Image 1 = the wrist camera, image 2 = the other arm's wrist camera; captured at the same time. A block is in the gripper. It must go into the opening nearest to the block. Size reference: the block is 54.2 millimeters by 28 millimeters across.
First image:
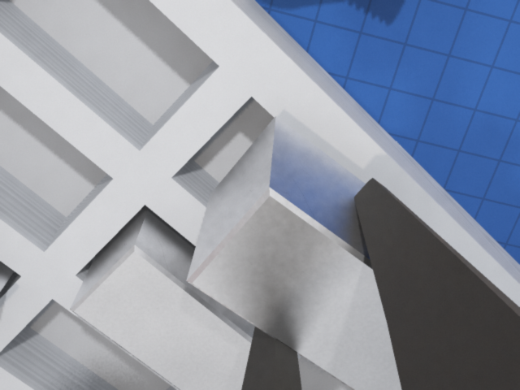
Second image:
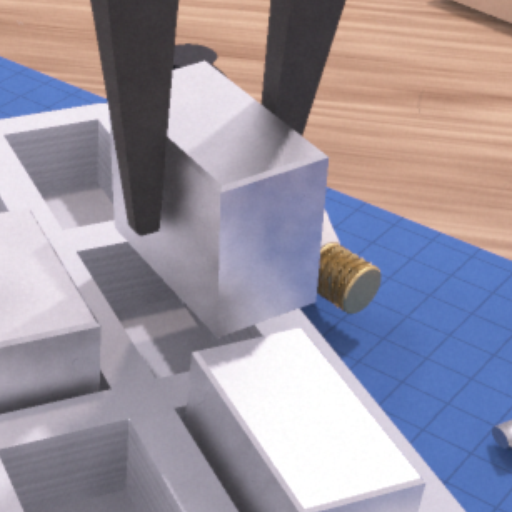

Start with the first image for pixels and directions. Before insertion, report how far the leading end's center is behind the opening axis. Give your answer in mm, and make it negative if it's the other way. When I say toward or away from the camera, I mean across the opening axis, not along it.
-1.7

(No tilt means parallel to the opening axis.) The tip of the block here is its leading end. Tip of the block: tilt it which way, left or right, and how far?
3° to the left

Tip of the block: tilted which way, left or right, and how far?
3° to the right

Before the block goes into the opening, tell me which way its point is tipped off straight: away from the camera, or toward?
Toward

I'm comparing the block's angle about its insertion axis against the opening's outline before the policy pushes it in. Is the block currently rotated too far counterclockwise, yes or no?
Yes.

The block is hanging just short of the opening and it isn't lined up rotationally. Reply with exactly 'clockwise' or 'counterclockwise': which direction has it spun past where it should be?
counterclockwise
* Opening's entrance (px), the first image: [286, 206]
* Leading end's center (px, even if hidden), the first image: [322, 213]
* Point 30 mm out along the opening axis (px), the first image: [290, 257]
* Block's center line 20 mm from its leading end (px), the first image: [325, 252]
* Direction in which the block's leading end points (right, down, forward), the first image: [0.05, -0.45, 0.89]
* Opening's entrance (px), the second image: [170, 299]
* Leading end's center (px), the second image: [210, 266]
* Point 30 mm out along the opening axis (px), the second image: [177, 201]
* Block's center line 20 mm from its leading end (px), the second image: [211, 200]
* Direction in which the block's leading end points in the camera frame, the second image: [0.06, 0.73, 0.68]
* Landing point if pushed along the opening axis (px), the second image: [207, 302]
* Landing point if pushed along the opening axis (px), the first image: [319, 196]

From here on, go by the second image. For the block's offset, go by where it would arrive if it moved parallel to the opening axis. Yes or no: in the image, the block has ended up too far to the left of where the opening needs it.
No

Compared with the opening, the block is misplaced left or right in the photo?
Right

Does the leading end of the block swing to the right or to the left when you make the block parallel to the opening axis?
Left

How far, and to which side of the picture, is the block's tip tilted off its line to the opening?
4° to the right
